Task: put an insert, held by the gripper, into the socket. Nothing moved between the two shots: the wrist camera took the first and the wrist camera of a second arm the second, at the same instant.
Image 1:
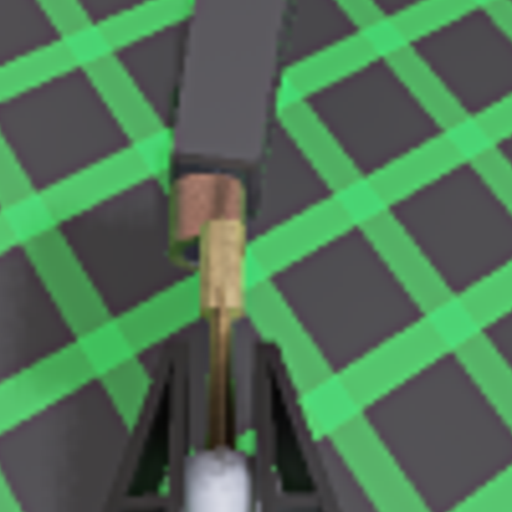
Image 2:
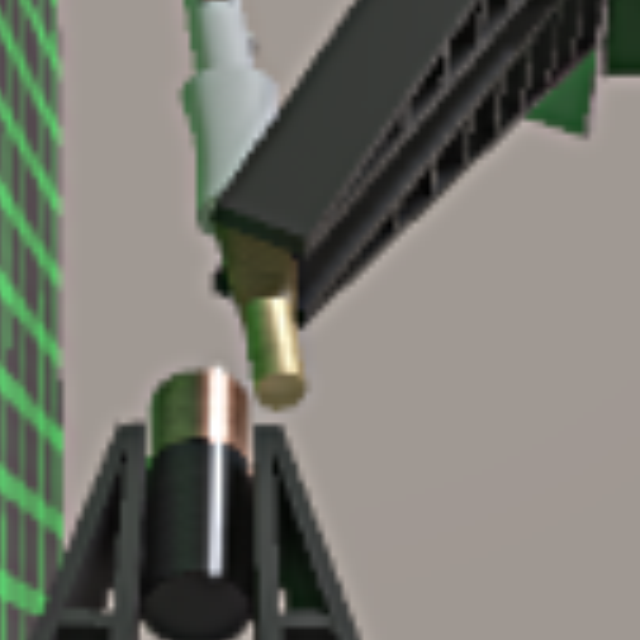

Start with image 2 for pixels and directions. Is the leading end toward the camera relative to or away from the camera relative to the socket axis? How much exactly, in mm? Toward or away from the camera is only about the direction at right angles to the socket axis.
toward, 1.6 mm
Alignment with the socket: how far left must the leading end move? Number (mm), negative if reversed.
8.0
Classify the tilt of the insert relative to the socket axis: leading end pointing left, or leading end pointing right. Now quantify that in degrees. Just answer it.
right, 6°
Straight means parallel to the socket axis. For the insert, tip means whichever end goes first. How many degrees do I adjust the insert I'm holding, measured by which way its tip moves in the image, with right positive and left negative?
-6°
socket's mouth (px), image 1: x=206, y=253
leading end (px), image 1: x=220, y=226
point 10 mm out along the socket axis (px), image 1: x=206, y=329
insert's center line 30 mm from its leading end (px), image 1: x=221, y=487
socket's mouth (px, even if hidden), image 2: x=200, y=406
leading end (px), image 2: x=281, y=391
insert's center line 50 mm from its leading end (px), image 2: x=229, y=100
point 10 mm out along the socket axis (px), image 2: x=201, y=335
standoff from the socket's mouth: 0.4 mm
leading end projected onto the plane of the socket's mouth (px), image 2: x=281, y=394
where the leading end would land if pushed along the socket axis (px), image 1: x=220, y=223
